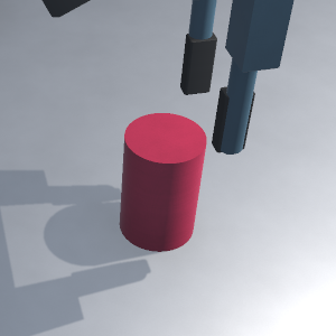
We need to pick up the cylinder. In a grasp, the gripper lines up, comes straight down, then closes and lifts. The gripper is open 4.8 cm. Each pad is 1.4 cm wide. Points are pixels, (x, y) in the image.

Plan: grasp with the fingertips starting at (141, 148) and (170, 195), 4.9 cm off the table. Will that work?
No
